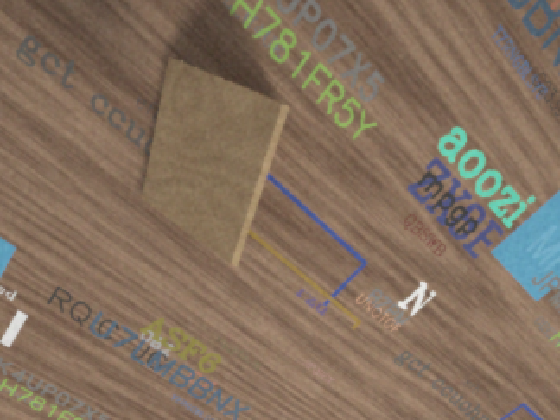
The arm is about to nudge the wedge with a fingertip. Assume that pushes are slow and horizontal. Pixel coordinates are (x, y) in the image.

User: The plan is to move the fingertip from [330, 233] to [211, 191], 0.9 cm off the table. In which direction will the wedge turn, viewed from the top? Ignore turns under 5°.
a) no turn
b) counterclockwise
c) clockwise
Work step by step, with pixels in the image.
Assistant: In the image, it goes mostly left.
The center of mass is at [220, 163].
The push's line passes below the center of mass.
Pushing left, below the center of mass, turns it clockwise.
Answer: c
